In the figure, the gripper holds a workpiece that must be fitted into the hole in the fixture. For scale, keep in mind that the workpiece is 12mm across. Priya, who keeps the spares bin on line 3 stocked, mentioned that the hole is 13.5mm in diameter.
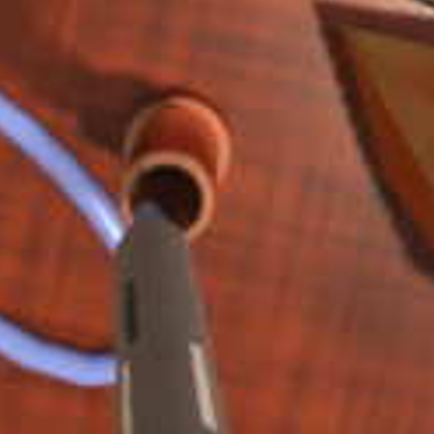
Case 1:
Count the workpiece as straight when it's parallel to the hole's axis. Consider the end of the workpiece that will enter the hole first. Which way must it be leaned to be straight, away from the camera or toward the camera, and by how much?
Toward the camera, 2°
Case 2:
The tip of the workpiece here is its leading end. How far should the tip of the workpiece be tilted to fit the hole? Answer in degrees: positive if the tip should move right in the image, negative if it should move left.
+8°
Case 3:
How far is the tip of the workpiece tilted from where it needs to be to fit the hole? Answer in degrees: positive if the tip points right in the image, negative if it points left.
-8°
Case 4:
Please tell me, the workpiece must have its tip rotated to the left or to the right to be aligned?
To the right.
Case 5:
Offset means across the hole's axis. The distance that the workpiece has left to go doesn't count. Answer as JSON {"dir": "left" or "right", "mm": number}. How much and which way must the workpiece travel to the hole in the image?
{"dir": "right", "mm": 4}
